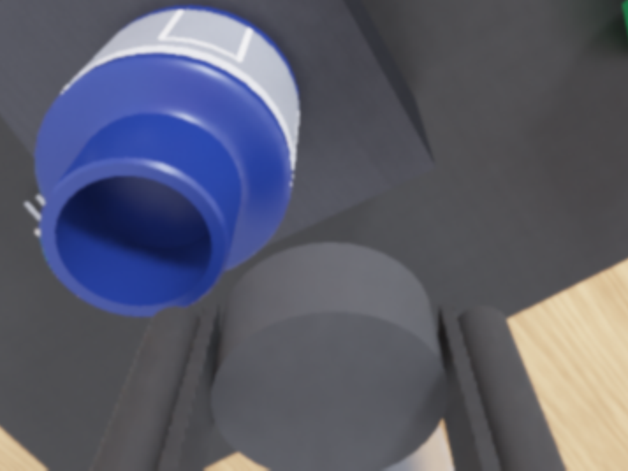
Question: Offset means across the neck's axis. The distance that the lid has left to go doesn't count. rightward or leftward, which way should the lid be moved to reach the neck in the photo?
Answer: leftward

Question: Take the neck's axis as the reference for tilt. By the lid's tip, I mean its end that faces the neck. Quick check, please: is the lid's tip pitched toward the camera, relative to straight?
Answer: Yes

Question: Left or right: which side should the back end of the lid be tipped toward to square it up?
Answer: Left

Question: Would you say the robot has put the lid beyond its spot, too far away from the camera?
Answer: Yes
